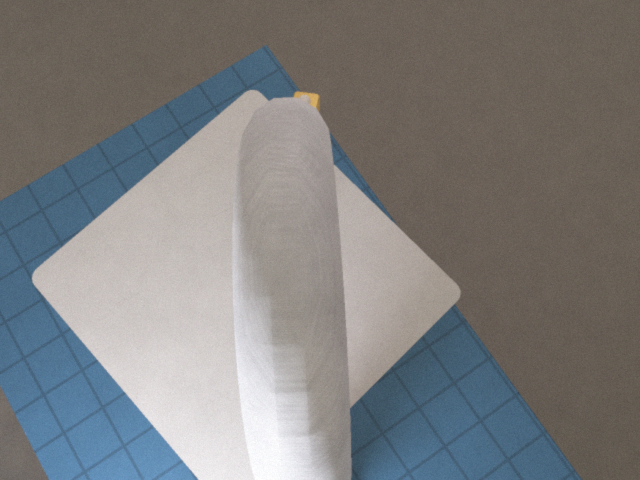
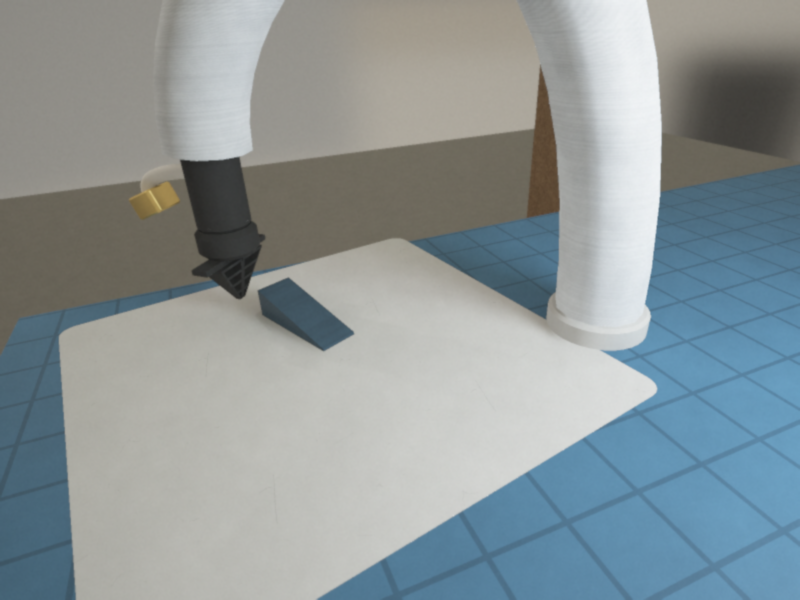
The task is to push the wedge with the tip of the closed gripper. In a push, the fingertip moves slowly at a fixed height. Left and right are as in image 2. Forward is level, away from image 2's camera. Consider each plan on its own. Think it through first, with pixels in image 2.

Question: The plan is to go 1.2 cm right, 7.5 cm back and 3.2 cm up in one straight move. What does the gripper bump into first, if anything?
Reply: Path of the gripper's tip: [240, 297] to [224, 305]
Height above the table: 1.5 cm to 4.7 cm
Nothing is in the way.
Answer: Nothing

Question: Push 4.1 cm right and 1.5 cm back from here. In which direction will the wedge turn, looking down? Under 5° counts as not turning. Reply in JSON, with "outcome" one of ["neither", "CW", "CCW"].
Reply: Center of mass: [296, 311]
Path: [240, 297] to [277, 303]
Looking along the push, its line passes 0.1 cm left of the center of mass.
That leaves almost no lever to turn it.
Answer: {"outcome": "neither"}

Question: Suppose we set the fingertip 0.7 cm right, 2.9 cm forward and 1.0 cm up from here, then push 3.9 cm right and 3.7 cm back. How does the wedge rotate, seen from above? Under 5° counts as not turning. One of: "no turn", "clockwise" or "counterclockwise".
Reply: Center of mass: [296, 311]
Path: [252, 275] to [281, 290]
The line of the push goes through the center of mass.
That leaves almost no lever to turn it.
Answer: no turn

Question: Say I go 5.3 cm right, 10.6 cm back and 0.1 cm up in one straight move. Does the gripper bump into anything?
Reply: Path of the gripper's tip: [240, 297] to [268, 355]
Height above the table: 1.5 cm to 1.5 cm
Nothing is in the way.
Answer: No.

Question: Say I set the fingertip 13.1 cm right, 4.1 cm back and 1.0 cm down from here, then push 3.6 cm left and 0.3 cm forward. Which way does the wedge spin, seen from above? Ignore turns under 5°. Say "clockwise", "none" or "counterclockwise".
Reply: Center of mass: [296, 311]
Path: [364, 322] to [328, 322]
Looking along the push, its line passes 1.2 cm left of the center of mass.
Pushing on the left turns it clockwise.
Answer: clockwise

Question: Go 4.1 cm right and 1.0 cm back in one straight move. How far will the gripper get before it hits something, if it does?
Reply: Path of the gripper's tip: [240, 297] to [278, 301]
Height above the table: 1.5 cm to 1.5 cm
After 2.0 cm, a finger hits the wedge at [257, 290].
Answer: About 2.0 cm
